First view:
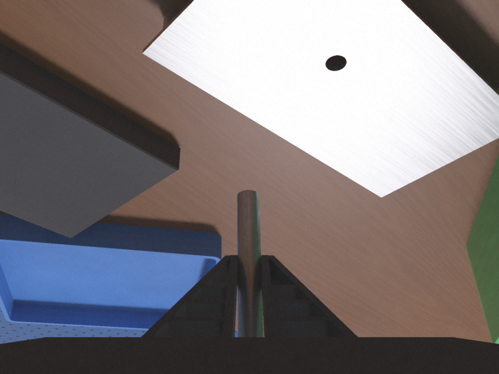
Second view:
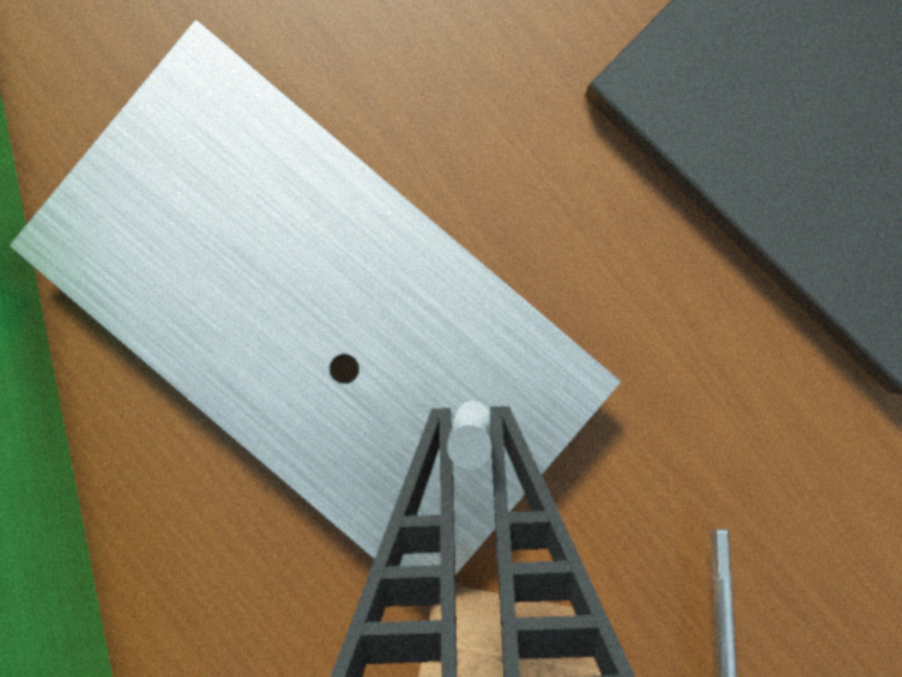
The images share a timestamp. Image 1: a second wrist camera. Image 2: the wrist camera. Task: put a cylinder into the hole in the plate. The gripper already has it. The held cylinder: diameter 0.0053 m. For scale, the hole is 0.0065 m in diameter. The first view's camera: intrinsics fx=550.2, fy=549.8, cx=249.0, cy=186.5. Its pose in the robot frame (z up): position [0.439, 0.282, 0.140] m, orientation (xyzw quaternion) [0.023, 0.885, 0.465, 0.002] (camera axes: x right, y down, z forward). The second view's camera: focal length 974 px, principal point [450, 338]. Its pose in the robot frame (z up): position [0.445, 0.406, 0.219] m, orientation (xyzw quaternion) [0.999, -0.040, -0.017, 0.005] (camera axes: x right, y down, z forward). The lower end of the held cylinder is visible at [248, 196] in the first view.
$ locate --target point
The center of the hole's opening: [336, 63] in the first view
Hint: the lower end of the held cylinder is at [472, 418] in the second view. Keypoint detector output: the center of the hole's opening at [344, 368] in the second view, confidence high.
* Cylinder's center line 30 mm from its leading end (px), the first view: [250, 316]
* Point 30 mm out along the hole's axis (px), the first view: [347, 139]
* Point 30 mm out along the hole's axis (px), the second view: [320, 376]
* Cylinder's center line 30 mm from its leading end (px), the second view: [470, 440]
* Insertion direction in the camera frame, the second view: [0.03, -0.01, 1.00]
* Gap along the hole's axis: 52.1 mm
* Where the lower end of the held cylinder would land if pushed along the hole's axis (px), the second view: [475, 394]
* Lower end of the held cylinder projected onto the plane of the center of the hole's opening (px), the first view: [245, 47]

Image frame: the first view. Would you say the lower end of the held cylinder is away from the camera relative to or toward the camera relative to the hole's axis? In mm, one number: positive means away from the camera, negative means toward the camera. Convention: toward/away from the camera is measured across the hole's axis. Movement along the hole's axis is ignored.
-9.8

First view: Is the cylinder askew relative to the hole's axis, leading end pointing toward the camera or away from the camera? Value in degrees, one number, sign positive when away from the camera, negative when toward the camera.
0

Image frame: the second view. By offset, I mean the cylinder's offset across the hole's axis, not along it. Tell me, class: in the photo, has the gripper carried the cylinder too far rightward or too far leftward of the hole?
It has carried it too far rightward.

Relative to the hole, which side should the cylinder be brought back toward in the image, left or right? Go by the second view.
Left

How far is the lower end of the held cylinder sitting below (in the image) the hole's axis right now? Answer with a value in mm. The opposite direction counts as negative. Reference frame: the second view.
+5.3

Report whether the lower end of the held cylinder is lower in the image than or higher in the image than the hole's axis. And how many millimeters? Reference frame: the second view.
Lower, 5.3 mm
